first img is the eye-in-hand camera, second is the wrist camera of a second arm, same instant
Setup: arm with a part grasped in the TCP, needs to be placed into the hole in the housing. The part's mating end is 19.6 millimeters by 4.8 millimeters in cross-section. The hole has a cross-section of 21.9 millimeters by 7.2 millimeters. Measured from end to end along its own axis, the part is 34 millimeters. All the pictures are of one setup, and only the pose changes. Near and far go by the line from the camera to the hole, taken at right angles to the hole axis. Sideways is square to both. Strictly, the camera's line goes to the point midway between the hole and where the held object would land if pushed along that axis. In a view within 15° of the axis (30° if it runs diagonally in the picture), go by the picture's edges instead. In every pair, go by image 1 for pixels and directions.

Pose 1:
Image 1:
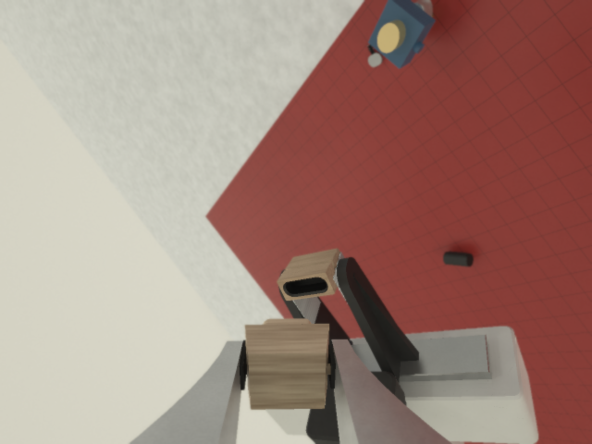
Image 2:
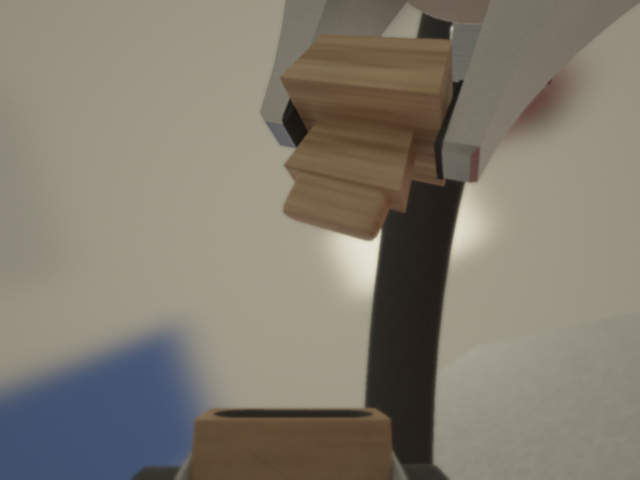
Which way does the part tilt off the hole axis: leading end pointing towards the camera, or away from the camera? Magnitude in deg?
17° away
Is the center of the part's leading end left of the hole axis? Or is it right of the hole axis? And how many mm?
0.9 mm right
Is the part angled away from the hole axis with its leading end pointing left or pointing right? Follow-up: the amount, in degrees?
16° left
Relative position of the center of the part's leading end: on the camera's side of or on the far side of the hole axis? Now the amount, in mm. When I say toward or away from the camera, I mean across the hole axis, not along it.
5.8 mm to the camera's side
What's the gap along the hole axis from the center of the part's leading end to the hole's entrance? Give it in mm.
30.9 mm

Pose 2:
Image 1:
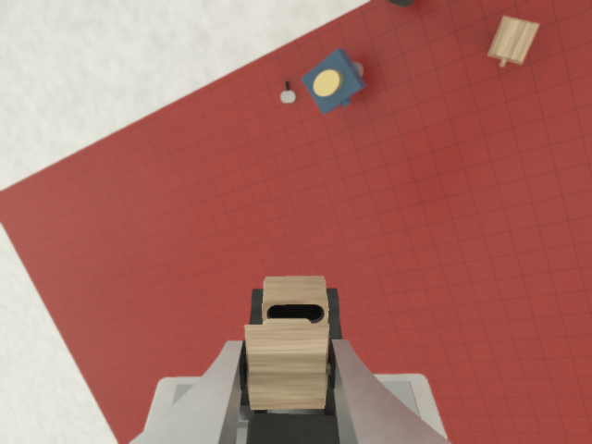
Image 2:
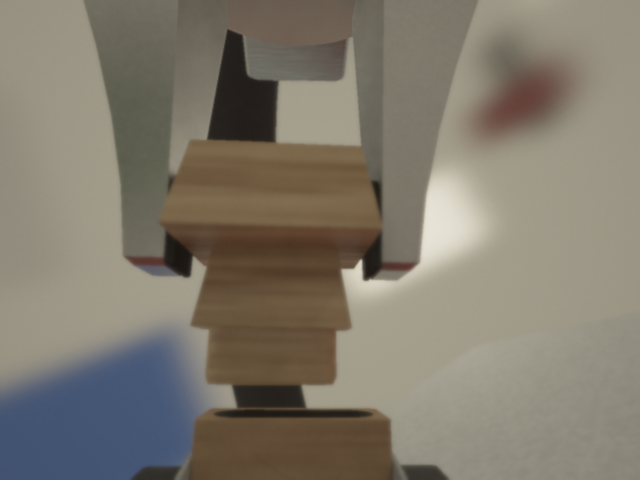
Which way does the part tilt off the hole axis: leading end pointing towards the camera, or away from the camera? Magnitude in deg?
0°
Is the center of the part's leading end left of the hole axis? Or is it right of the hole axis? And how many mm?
3.6 mm left
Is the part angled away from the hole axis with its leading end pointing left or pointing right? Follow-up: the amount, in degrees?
0°
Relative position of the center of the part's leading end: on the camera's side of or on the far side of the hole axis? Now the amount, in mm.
1.6 mm to the far side
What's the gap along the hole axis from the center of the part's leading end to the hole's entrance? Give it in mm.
4.2 mm

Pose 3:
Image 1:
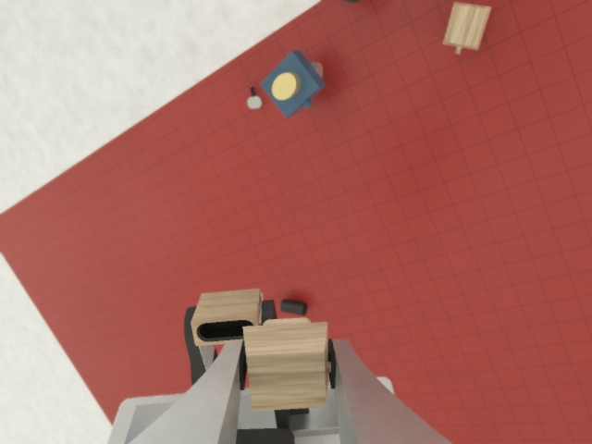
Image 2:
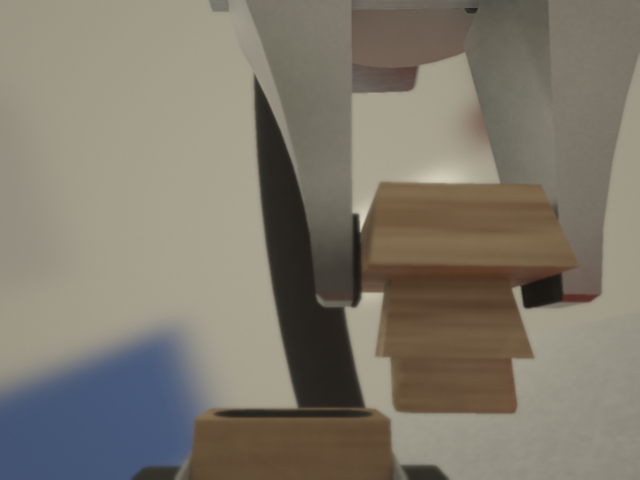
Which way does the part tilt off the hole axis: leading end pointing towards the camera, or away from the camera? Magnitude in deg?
0°
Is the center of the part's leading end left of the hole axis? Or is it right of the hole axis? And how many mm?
24.2 mm right
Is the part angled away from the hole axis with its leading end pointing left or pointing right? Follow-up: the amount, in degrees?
0°
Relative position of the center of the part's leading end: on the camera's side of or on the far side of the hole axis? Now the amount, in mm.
6.5 mm to the camera's side
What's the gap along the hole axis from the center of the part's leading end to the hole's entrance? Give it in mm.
0.2 mm

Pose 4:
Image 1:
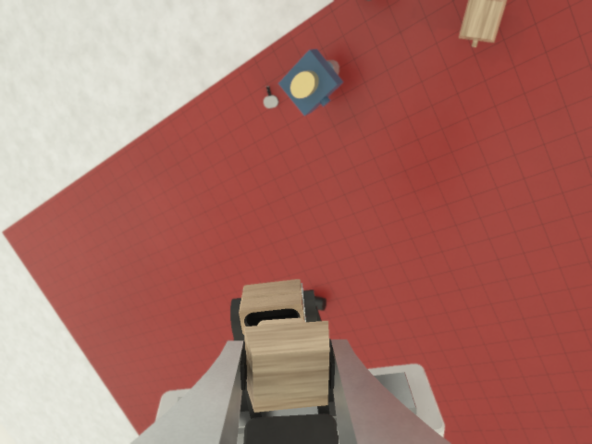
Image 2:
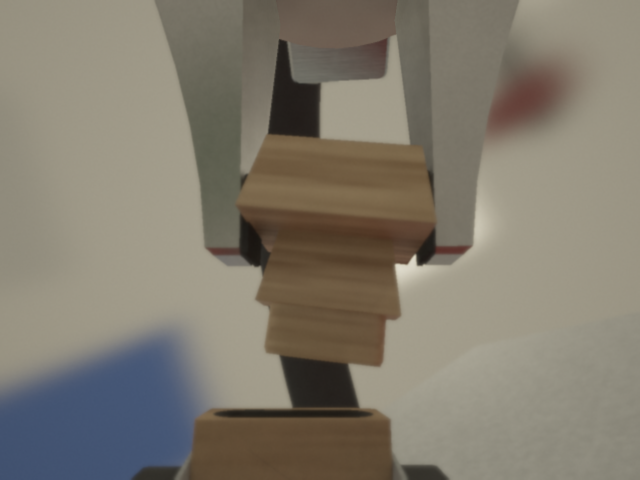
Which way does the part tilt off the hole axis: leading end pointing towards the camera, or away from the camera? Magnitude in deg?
1° away
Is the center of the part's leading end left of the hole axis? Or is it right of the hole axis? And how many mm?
3.9 mm right
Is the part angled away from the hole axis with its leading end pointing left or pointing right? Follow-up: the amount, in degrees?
6° left
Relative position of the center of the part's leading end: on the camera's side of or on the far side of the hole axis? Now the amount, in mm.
3.0 mm to the camera's side
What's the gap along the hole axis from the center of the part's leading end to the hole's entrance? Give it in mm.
7.6 mm

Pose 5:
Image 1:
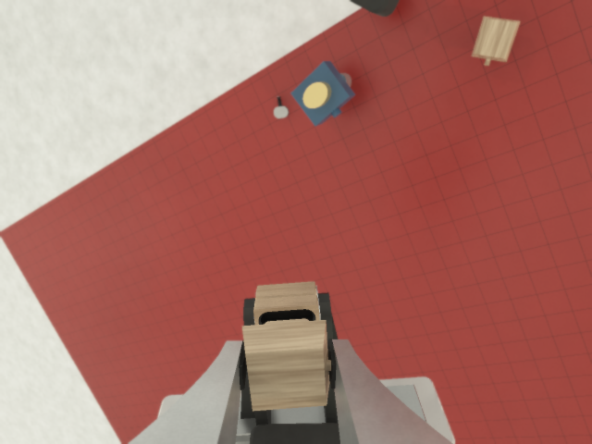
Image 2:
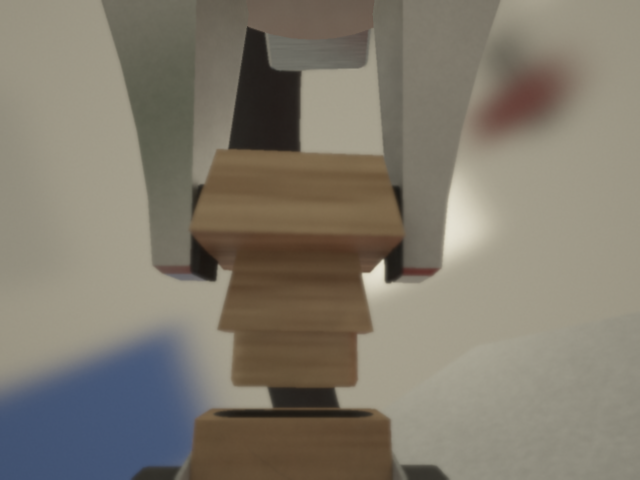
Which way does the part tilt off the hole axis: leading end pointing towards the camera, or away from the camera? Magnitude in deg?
0°
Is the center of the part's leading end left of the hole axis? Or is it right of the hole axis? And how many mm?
0.0 mm
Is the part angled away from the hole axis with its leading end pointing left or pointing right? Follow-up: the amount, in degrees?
0°
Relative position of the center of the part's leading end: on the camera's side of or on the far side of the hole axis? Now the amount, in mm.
0.1 mm to the camera's side
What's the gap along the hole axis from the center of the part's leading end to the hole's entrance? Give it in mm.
3.8 mm
